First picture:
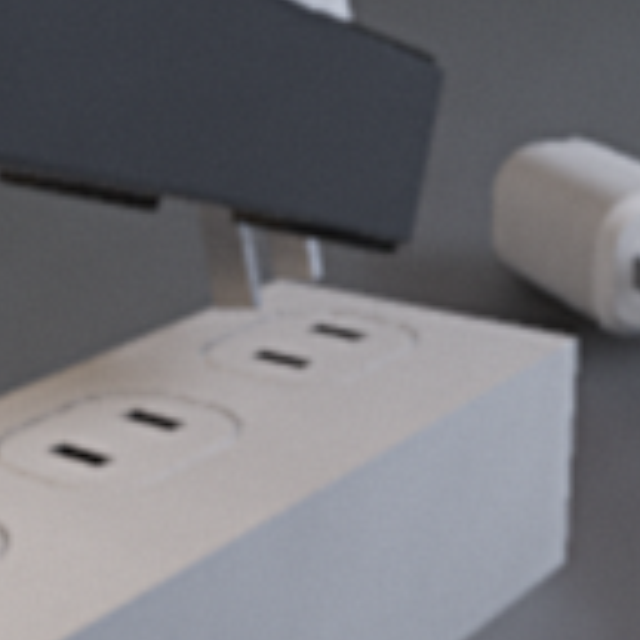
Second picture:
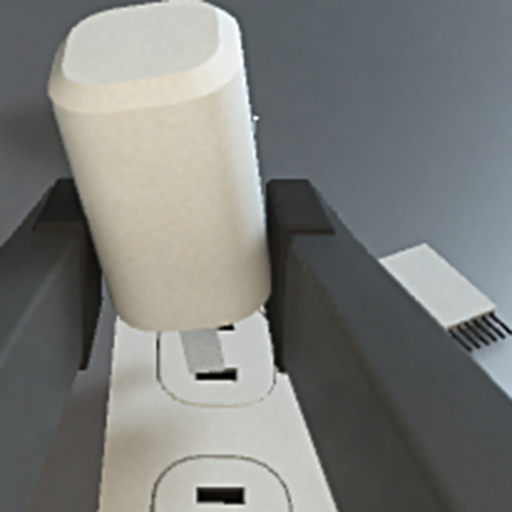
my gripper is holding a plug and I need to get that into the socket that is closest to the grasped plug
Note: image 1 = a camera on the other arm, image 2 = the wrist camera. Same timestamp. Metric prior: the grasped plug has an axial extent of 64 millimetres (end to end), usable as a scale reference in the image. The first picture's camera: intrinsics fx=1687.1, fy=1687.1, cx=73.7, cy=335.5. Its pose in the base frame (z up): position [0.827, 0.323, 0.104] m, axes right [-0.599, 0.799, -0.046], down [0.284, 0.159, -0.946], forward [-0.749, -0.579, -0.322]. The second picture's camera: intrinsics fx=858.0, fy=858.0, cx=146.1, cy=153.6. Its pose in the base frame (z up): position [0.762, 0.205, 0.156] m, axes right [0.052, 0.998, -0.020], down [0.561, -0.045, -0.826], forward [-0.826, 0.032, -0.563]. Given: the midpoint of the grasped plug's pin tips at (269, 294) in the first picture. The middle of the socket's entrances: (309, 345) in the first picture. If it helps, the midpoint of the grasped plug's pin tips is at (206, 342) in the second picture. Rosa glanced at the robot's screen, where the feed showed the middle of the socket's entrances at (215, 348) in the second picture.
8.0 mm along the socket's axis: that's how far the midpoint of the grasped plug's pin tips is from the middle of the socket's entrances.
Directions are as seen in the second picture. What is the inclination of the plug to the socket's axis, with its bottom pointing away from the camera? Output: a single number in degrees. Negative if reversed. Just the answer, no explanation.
3
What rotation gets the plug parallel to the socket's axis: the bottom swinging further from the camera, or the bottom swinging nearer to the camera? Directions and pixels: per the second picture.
nearer
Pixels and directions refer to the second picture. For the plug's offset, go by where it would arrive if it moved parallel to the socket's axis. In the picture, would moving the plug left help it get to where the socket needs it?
No
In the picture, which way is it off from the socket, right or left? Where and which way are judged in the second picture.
left
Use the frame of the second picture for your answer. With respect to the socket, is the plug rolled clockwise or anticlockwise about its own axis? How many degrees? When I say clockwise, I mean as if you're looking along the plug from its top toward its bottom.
0°
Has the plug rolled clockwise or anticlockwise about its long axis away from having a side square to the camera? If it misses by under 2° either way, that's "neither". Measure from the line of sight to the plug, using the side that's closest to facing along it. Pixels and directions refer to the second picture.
clockwise
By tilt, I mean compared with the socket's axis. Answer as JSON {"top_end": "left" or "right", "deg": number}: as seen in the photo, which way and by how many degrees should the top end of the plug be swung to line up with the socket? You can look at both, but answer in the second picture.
{"top_end": "right", "deg": 9}
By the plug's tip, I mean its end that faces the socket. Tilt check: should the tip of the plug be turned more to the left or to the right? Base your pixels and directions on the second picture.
left
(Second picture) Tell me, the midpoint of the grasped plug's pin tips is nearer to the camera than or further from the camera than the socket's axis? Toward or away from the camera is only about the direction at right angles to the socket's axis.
nearer
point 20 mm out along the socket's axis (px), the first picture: (309, 194)
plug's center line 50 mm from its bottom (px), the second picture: (158, 120)
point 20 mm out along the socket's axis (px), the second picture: (218, 271)
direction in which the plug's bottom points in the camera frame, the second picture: [0.18, 0.79, 0.59]
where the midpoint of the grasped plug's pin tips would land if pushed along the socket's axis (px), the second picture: (205, 372)
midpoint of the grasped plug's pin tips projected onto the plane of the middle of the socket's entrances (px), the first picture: (270, 354)
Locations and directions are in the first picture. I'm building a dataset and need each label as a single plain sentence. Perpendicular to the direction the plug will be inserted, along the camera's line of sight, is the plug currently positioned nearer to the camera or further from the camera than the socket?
It is positioned nearer to the camera.
